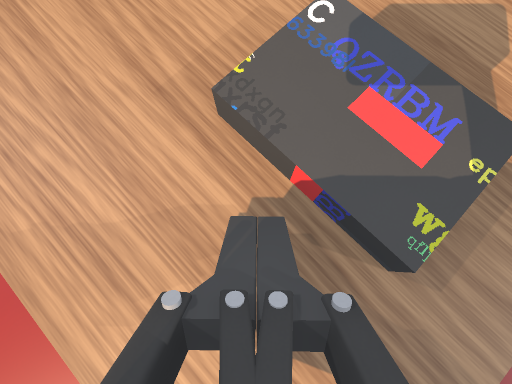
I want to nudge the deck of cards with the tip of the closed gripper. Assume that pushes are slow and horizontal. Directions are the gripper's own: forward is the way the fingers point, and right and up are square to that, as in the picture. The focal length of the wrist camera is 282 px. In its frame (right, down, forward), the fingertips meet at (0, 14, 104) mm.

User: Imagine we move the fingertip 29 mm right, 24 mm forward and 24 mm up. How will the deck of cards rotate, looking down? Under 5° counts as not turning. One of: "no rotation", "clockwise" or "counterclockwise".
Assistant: no rotation
